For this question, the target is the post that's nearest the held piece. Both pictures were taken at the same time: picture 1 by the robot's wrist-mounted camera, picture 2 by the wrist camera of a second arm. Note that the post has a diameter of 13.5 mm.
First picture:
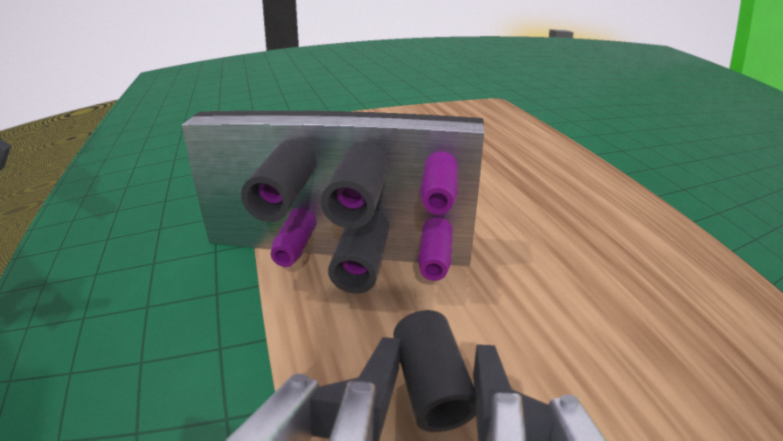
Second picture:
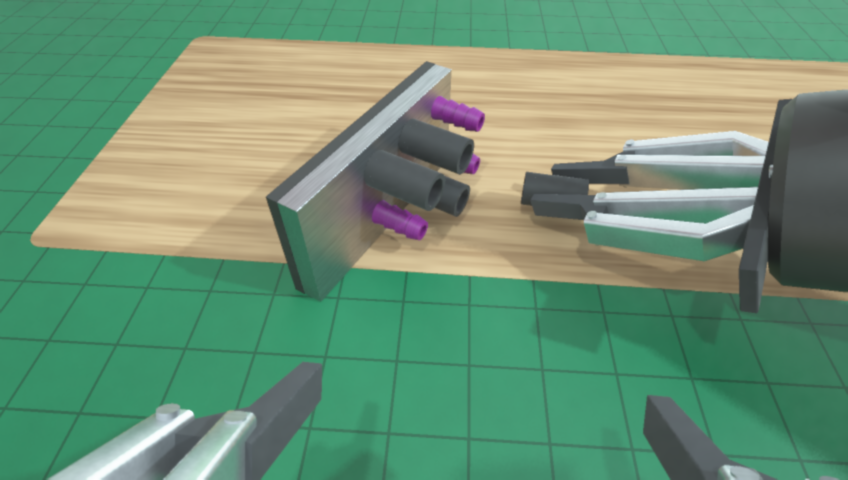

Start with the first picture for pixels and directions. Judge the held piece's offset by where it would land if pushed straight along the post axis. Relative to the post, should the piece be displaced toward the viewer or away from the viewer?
Toward the viewer
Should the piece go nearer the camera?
Yes
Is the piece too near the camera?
No
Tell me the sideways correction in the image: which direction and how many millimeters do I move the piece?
Right, 2.1 mm
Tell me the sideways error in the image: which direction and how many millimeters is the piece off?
Left, 2.1 mm
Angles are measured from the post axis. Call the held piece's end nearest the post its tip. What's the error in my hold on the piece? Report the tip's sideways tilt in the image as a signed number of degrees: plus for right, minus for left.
-18°
